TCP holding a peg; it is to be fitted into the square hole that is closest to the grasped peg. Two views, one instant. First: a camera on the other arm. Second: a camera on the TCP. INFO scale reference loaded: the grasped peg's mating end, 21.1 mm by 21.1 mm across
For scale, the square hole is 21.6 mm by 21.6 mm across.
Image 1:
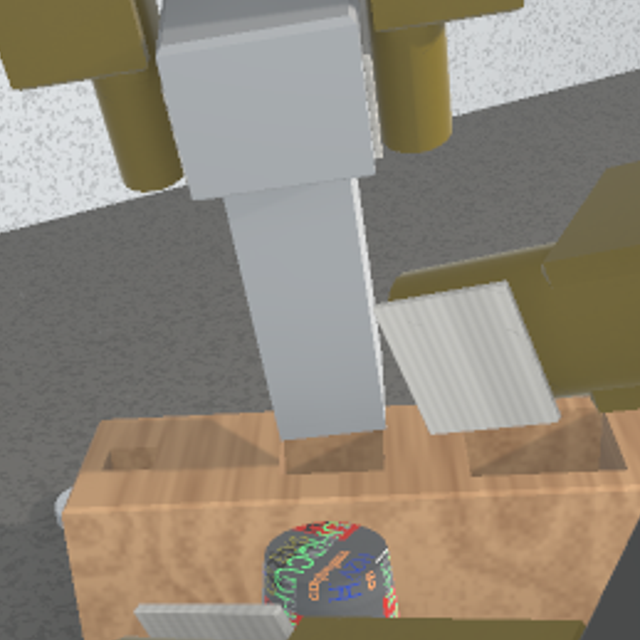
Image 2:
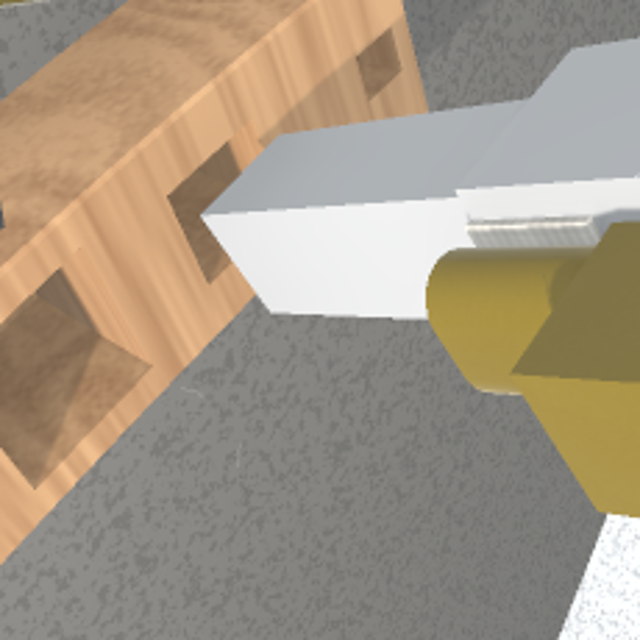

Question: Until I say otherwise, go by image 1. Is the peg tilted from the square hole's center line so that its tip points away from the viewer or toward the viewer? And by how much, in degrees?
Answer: away, 21°
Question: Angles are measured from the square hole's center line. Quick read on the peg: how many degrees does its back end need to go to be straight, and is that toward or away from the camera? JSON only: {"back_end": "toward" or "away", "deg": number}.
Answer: {"back_end": "away", "deg": 21}
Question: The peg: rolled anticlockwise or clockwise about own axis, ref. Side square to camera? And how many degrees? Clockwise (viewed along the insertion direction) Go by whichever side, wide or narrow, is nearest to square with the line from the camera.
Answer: clockwise, 6°
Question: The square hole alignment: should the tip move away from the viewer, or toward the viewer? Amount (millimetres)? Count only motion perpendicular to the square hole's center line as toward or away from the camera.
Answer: away, 0.7 mm
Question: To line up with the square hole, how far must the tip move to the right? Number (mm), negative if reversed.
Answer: -0.8
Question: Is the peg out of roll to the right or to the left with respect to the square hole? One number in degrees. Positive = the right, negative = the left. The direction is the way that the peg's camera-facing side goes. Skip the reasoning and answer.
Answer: 0
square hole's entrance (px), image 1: (331, 449)
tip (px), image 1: (332, 397)
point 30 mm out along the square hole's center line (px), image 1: (323, 312)
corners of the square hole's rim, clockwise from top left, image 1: (282, 430), (382, 425), (384, 470), (277, 475)
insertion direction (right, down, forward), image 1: [0.09, 0.86, 0.50]
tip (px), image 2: (274, 223)
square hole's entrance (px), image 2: (230, 202)
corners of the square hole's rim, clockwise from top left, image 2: (166, 196), (252, 118), (286, 208), (208, 285)
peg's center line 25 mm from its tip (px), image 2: (373, 217)
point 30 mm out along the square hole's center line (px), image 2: (357, 256)
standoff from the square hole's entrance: 12.1 mm
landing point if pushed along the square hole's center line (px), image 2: (225, 202)
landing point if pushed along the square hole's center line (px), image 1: (335, 451)
